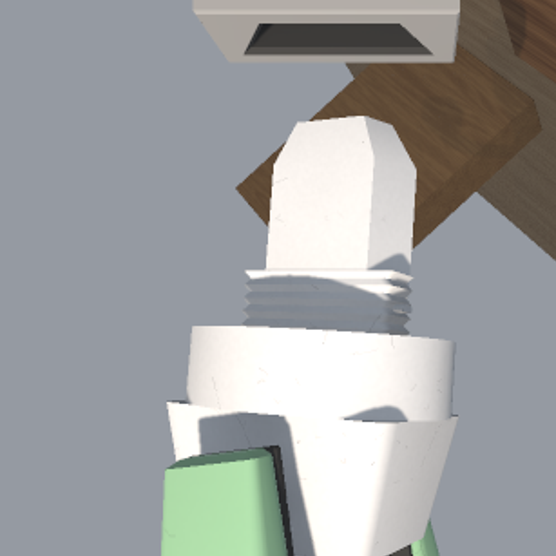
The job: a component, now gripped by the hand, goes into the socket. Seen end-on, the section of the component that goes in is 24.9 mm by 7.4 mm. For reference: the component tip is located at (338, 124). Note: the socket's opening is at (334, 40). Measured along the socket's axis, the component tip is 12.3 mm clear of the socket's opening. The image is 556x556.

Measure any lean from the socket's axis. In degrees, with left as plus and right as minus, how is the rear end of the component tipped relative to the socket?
+3.7°
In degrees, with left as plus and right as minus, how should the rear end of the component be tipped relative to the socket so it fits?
-3.7°
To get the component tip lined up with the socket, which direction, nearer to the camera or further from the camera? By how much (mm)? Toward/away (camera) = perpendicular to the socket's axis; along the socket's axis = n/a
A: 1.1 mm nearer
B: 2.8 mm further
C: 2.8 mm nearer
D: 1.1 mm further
C
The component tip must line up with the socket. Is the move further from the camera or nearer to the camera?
nearer
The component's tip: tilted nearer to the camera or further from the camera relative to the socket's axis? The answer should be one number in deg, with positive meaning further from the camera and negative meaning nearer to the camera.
1.9
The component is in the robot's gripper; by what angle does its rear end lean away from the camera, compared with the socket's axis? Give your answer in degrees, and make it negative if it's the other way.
-1.9
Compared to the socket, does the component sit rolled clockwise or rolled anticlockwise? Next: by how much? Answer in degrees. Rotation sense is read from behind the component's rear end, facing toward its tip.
24.3° anticlockwise
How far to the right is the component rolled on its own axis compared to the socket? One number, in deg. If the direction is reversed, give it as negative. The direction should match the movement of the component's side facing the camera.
-24.3
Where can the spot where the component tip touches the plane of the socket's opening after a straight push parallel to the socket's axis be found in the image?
(338, 48)
